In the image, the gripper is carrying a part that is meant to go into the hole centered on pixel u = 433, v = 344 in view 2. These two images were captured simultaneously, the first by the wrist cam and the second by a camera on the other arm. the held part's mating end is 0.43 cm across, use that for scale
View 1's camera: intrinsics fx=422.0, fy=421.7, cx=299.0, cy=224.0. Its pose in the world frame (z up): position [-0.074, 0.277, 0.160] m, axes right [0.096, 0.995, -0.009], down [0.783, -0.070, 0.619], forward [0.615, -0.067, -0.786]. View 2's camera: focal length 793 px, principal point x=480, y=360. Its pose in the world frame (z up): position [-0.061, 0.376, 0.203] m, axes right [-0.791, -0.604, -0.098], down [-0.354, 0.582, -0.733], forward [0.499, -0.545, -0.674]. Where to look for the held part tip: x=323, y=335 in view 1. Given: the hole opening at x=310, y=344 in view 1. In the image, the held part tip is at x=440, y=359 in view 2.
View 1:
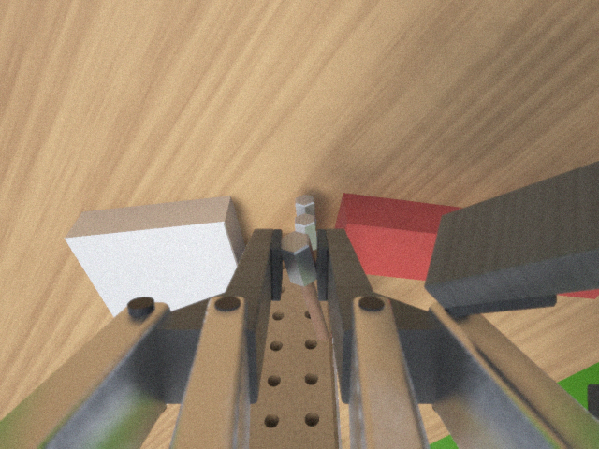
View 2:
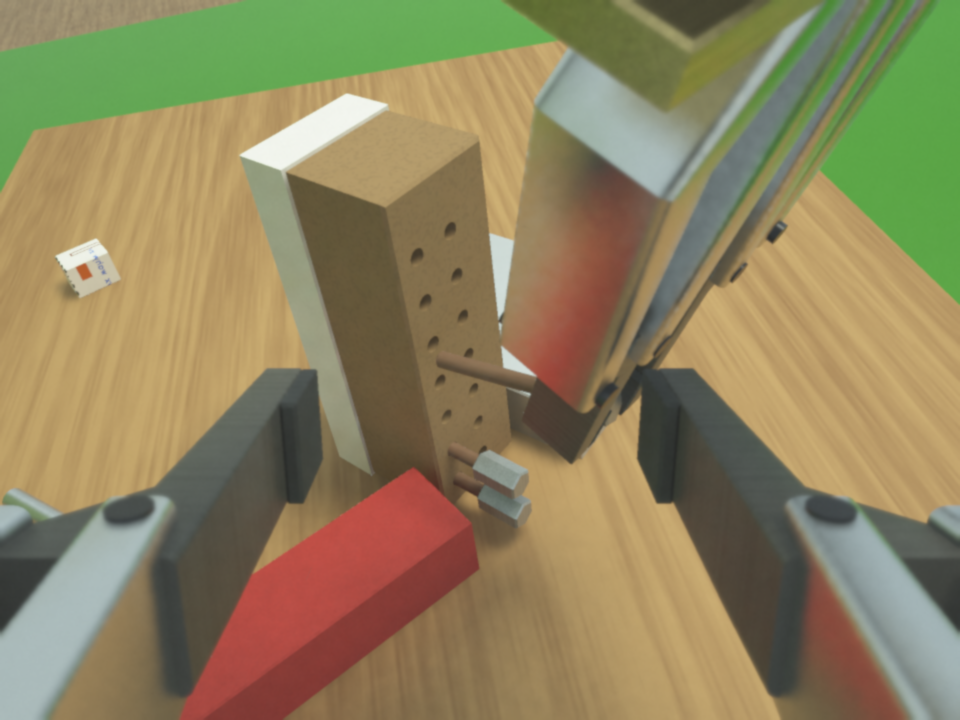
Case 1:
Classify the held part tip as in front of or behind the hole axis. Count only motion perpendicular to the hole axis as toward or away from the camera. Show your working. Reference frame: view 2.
View 2: tip at x=440, y=359, hole at x=433, y=344
View 1: tip at x=323, y=335, hole at x=310, y=344
Let g be the gap along the axis, d the offset away from view 2's camera, and s the offset downward in view 2
s ≈ 2.8 mm
In view 2 it looks 3.2 mm out along the axis: 0.83 g + 0.55 d = 3.2
In view 1 it looks 4.6 mm across the axis (right is positive): -0.54 d + 0.84 s = 4.6
Solving: g = 6.6 mm, d = -4.2 mm
Final answer: in front
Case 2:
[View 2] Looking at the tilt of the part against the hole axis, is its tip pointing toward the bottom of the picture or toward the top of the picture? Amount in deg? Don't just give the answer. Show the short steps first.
Tip at x=440, y=359
30 mm back along its center line: x=544, y=388
If it were straight, that would be at x=538, y=404
The difference has a component of 17.4 px toward the top of the picture
At about 4.26 px/mm, that's 17.4 / 4.26 = 4.1 mm
Its rear end leans asin(4.1 / 30) = 8° that way, so its tip points toward the bottom of the picture
Final answer: 8 degrees down
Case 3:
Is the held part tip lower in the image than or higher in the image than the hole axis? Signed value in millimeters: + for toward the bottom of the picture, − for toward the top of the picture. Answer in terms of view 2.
2.8
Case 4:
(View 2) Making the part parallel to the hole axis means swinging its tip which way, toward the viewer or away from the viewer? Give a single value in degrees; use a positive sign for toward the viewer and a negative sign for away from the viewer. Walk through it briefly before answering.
Tip at x=440, y=359
30 mm back along its center line: x=544, y=388
If it were straight, that would be at x=538, y=404
The difference has a component of 0.1 px away from the viewer
At about 1.8 px/mm, that's 0.1 / 1.8 = 0.1 mm
Its rear end leans asin(0.1 / 30) = 0° that way
Final answer: 0
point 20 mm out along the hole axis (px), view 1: x=306, y=307
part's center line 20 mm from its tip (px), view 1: x=312, y=301
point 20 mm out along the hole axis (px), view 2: x=494, y=371
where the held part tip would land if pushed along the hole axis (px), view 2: x=420, y=350
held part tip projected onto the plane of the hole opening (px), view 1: x=324, y=347
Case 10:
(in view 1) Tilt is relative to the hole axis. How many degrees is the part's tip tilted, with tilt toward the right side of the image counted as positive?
7°
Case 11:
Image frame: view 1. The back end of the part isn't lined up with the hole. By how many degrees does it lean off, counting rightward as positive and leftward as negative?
-7°
